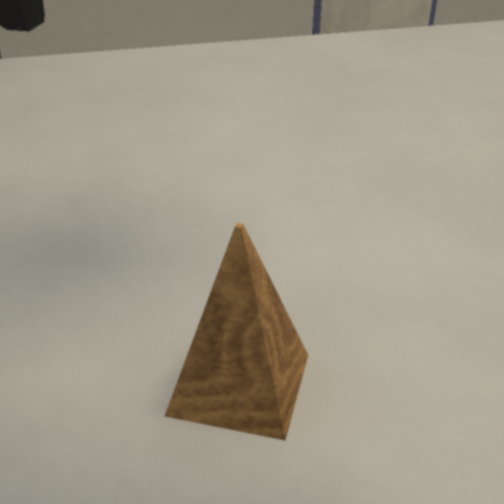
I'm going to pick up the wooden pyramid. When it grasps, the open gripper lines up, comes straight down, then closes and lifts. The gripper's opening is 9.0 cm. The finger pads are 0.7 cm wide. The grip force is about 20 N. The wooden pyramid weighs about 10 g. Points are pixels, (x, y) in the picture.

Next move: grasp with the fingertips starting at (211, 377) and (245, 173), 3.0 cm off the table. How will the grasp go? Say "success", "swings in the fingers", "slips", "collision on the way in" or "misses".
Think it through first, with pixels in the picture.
Way in: clear.
The fingers overlap it by 2.0 cm from their tips.
Width at the pads: 1.4 cm
Once gripped, the pads press on it about 20° from head-on.
Weight: about 10 g
Center of mass: (239, 347), 0.3 cm horizontally from the middle of where it's gripped
The pads can hold that.
Answer: success
